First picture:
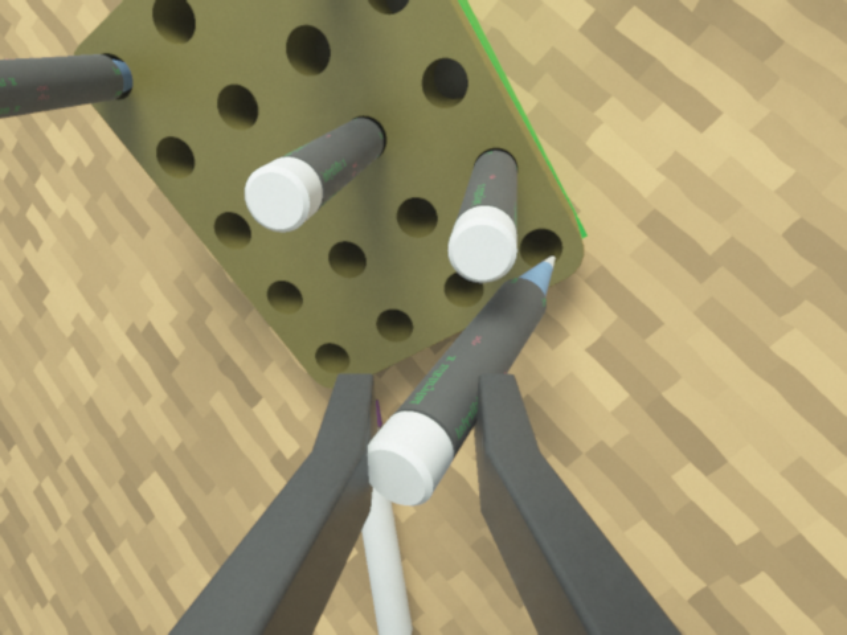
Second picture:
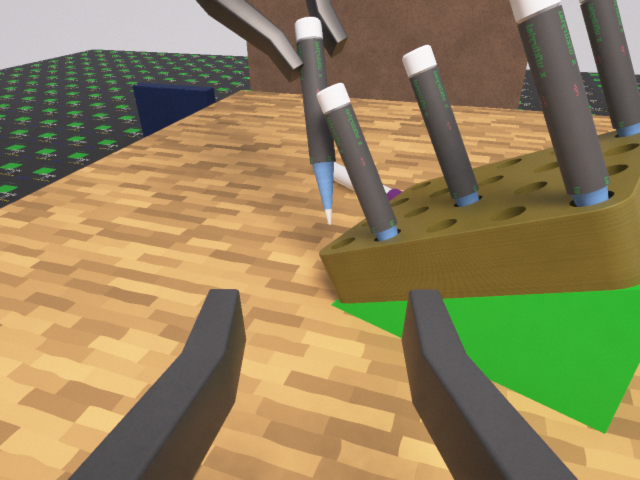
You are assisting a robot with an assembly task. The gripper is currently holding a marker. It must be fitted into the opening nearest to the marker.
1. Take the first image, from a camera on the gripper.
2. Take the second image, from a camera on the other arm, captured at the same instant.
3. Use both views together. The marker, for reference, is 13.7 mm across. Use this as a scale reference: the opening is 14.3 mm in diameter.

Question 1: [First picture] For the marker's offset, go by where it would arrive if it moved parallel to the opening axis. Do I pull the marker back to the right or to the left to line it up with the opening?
left
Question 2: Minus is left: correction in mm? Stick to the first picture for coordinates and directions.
-3 mm
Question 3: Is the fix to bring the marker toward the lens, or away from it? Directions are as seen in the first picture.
Away from the lens, 1 mm.
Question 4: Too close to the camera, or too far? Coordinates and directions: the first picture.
Too close.
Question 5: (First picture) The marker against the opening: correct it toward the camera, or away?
away
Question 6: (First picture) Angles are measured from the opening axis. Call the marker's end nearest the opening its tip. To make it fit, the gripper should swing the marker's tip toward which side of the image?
Left
